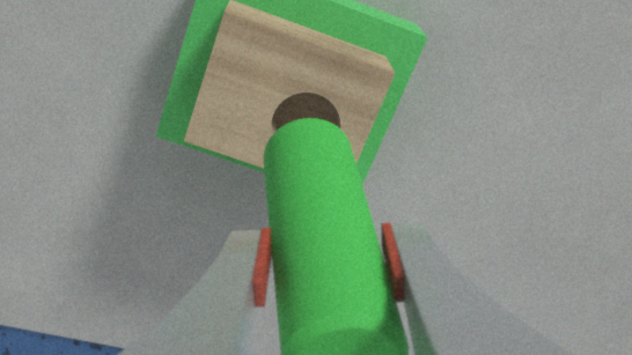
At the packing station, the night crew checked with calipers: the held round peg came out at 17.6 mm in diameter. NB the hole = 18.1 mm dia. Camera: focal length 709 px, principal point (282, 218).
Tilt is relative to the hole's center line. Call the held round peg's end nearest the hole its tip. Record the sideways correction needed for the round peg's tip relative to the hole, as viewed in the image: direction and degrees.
Right, 4°
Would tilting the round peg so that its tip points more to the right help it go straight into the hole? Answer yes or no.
yes
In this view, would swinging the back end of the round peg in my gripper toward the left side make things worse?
No
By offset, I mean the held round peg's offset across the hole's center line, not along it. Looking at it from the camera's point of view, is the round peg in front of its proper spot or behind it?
front
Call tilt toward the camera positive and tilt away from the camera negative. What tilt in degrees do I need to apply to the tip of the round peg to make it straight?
-11°
